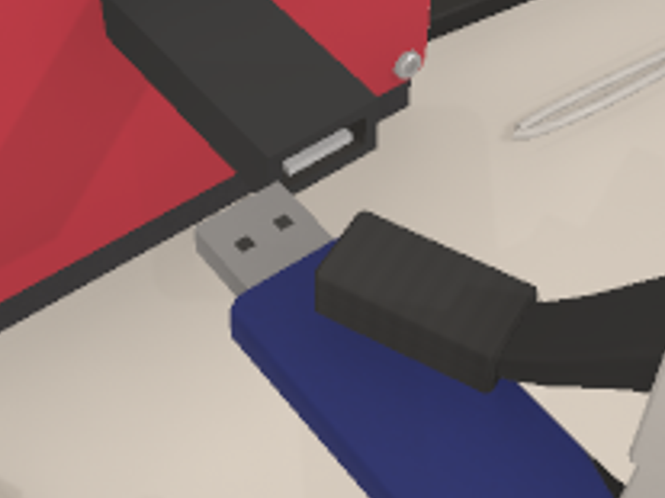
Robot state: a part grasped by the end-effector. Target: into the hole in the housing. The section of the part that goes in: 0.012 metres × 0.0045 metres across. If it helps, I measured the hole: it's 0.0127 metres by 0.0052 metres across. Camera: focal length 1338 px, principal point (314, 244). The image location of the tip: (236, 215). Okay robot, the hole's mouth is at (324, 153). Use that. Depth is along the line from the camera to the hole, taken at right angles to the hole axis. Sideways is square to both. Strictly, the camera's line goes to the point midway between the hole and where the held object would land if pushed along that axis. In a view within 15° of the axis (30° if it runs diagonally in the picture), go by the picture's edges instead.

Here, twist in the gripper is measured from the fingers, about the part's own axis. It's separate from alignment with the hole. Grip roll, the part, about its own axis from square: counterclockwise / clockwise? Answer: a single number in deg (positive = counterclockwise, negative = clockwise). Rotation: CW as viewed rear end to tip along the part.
0

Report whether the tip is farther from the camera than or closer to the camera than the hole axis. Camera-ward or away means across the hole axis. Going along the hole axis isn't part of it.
Closer

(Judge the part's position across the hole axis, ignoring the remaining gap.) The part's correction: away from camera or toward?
Away from the camera.

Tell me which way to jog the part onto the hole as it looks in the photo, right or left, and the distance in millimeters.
Right, 13 millimeters

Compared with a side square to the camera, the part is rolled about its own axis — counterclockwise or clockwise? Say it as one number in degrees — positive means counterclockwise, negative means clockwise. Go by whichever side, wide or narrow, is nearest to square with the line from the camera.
-24

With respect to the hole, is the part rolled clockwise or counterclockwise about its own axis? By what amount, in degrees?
0°
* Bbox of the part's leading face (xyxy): [192, 179, 279, 251]
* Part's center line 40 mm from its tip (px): (459, 456)
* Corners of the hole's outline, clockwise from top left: (281, 162), (366, 116), (364, 145), (282, 191)
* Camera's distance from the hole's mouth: 16.3 cm
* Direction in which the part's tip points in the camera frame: [-0.59, -0.62, 0.51]
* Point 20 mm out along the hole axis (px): (430, 256)
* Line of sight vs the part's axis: 56°
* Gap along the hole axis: 2 mm
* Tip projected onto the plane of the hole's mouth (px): (226, 204)
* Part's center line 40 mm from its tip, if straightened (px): (461, 457)
